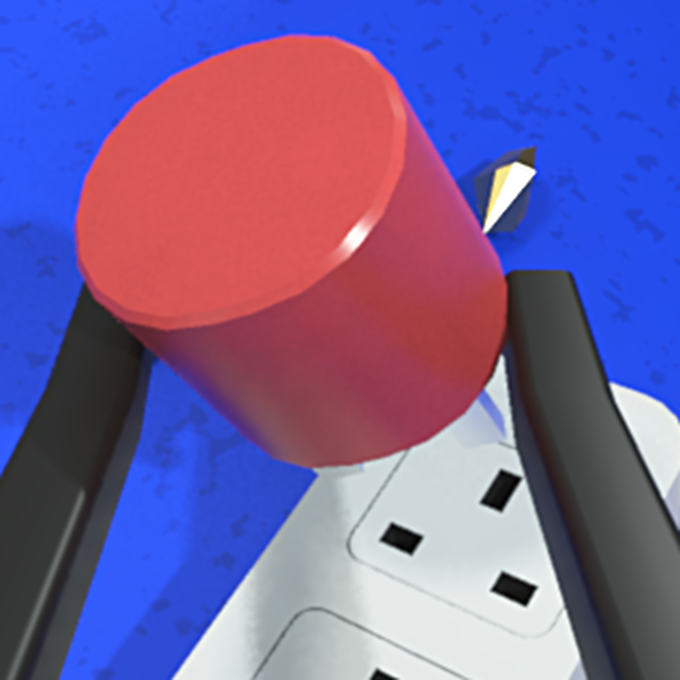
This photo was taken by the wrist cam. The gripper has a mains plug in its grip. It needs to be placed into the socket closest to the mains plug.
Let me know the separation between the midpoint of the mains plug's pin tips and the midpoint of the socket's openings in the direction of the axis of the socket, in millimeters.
44.1 mm

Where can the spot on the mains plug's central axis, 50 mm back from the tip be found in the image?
x=266, y=217

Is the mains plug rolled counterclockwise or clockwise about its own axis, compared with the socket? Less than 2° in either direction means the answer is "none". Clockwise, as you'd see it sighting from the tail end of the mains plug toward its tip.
counterclockwise

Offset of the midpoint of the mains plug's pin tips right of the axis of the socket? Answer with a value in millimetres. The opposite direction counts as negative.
-9.0

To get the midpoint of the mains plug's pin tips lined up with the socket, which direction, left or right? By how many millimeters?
right, 9.0 mm

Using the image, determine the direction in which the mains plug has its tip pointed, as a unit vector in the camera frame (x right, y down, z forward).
[0.42, 0.49, 0.76]

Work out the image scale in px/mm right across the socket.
5.7

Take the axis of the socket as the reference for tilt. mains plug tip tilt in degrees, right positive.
16

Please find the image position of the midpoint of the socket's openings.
x=481, y=521

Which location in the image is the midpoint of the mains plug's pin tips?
x=408, y=394

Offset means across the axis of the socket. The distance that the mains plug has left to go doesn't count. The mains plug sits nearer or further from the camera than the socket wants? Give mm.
Nearer, 5.1 mm.

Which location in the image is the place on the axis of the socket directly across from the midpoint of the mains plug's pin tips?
x=463, y=361

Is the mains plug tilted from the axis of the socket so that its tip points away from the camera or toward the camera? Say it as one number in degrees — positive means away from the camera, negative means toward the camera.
10

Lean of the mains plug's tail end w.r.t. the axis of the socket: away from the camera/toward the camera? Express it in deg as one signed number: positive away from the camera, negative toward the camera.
-10

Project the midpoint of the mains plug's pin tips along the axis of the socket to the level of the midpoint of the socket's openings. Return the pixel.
x=434, y=552
